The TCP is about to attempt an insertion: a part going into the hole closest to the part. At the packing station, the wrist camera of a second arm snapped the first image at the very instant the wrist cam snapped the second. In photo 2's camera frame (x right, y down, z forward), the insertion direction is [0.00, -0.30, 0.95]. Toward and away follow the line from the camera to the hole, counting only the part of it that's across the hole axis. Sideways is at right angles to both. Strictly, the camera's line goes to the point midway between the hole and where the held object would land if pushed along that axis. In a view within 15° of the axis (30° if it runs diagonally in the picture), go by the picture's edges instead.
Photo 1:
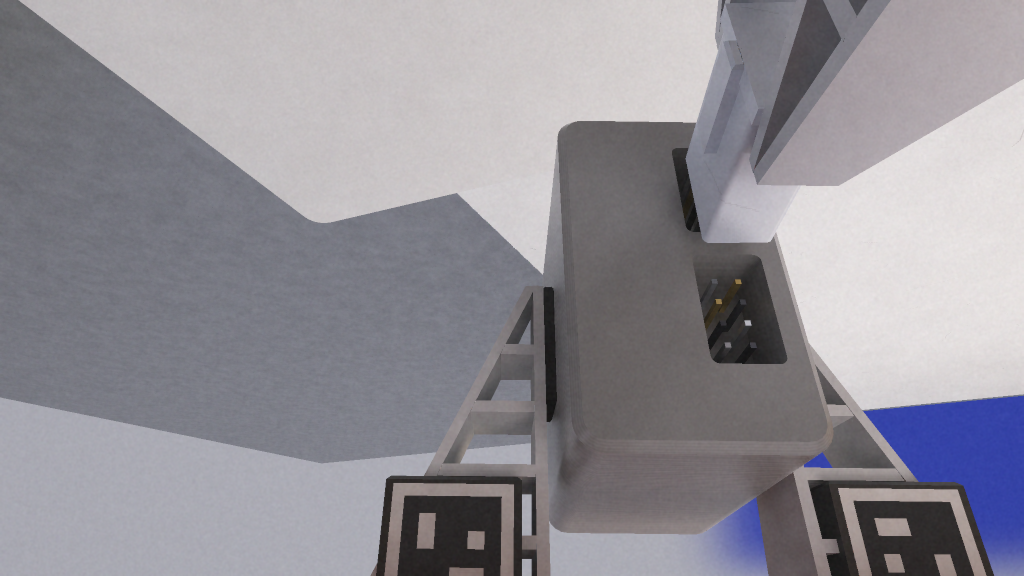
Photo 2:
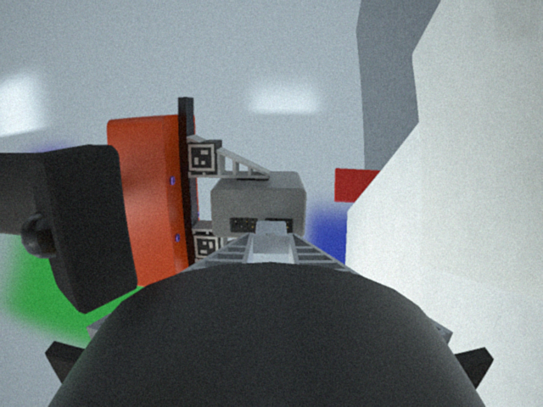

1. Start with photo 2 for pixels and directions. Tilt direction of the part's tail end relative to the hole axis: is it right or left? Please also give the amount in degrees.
0°
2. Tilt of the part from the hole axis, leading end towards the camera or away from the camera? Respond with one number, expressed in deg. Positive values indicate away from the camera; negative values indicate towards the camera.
+2
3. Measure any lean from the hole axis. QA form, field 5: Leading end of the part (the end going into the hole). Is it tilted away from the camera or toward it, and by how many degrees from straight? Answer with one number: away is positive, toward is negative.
2°
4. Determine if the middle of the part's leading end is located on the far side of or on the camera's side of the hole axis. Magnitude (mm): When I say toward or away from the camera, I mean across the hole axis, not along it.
0 mm
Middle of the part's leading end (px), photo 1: (726, 197)
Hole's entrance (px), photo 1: (710, 188)
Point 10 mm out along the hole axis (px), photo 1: (734, 133)
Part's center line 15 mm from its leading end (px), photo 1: (763, 105)
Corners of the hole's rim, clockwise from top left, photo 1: (670, 147), (731, 148), (754, 232), (686, 231)
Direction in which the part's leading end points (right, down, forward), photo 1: [0.03, 0.54, 0.84]
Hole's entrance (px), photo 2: (279, 225)
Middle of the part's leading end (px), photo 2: (271, 228)
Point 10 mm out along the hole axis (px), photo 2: (279, 233)
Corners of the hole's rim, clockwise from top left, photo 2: (264, 217), (293, 218), (293, 233), (264, 233)
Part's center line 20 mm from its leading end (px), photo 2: (270, 243)
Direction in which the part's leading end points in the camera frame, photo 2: [0.00, -0.26, 0.96]
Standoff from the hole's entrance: 3 mm
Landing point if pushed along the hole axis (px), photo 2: (271, 226)
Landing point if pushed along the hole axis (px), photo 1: (719, 212)
